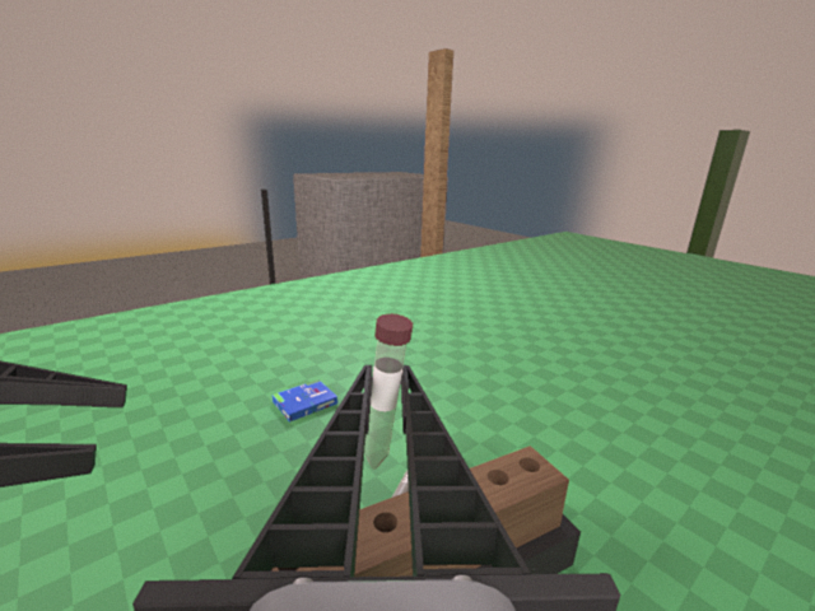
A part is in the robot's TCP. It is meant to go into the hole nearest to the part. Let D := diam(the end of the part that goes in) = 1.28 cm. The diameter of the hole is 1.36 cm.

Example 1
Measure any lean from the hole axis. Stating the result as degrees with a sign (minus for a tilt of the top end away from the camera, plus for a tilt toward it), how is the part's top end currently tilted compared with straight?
+5°
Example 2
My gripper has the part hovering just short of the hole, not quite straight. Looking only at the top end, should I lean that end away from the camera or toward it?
Away from the camera.
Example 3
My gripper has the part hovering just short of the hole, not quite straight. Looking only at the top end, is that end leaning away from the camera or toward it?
Toward the camera.
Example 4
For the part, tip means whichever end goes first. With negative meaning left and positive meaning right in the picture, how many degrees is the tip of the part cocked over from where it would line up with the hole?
-6°
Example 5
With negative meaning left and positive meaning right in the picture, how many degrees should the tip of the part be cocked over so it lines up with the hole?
6°
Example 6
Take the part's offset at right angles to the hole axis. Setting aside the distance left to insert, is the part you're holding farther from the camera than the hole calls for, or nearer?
Nearer
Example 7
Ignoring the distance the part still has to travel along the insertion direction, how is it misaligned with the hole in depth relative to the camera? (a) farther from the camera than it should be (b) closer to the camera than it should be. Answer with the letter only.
b
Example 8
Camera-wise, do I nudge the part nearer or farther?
farther
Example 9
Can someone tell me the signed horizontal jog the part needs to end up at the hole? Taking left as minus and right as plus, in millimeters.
+6.3 mm
